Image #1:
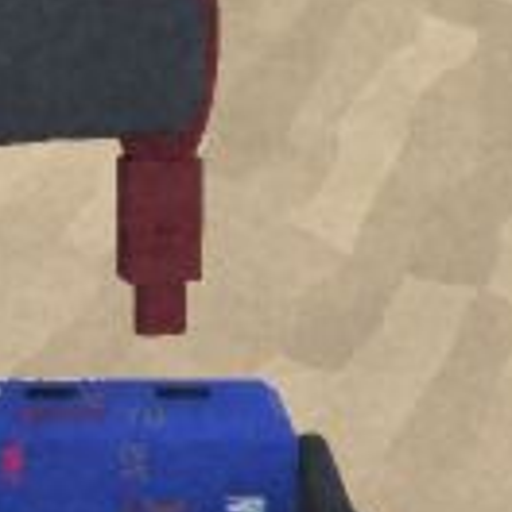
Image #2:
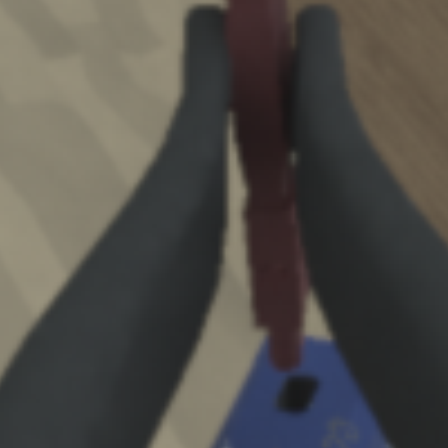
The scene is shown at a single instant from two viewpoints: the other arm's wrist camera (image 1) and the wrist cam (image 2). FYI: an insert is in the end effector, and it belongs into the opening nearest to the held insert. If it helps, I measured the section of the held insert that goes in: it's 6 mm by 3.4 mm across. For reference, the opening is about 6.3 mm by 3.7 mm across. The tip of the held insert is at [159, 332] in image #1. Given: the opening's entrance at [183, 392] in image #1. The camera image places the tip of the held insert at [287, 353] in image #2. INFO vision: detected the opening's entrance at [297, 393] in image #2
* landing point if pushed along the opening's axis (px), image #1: [158, 392]
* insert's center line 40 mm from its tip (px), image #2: [257, 28]

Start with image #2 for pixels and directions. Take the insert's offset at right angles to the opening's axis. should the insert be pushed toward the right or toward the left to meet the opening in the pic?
toward the right

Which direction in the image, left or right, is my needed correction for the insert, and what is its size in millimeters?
Right, 0.9 mm
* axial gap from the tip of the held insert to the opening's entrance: 7.6 mm

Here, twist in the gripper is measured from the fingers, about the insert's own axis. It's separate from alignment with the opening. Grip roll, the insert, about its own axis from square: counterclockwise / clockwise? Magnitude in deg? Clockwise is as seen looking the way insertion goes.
clockwise, 7°

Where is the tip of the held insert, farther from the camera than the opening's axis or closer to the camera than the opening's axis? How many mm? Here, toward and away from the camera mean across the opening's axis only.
closer, 2.8 mm

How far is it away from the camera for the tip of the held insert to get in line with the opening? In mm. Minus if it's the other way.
2.8

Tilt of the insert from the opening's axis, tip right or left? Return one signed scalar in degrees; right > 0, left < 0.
3

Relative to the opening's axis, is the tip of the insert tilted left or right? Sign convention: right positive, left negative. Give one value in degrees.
3
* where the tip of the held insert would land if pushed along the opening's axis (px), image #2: [289, 410]
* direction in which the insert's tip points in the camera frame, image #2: [0.07, 0.94, 0.33]
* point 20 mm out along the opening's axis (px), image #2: [293, 242]

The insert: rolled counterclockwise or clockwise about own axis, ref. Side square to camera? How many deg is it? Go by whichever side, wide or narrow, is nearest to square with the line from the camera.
Can't tell exactly from this view: probably between 15° clockwise and 15° counterclockwise. A closer look or another angle would help.
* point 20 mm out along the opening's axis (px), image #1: [186, 231]

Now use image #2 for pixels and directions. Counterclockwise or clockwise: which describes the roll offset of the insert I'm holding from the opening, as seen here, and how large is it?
Counterclockwise, 12°.

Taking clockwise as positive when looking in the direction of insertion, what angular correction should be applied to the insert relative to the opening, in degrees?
12°
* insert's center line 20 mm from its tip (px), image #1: [159, 166]
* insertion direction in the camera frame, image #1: [0.00, 0.97, 0.24]

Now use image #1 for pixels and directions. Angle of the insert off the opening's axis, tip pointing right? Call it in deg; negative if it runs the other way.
1
